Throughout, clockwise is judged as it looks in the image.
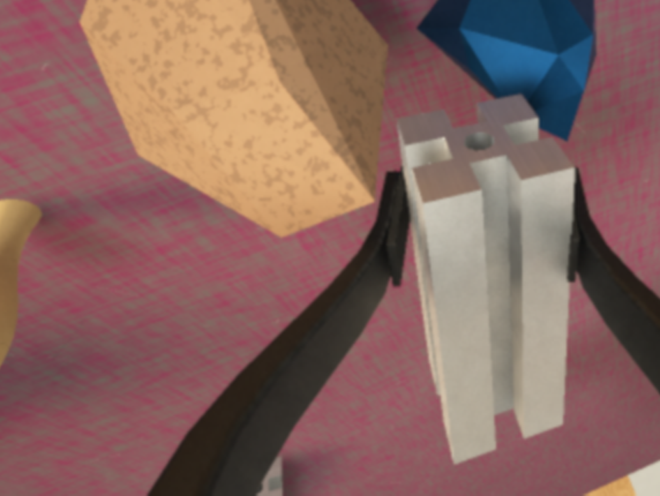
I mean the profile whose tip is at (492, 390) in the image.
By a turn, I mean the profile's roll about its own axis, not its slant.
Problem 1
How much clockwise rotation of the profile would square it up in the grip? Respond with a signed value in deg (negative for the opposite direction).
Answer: +16

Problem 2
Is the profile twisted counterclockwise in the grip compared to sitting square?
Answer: Yes
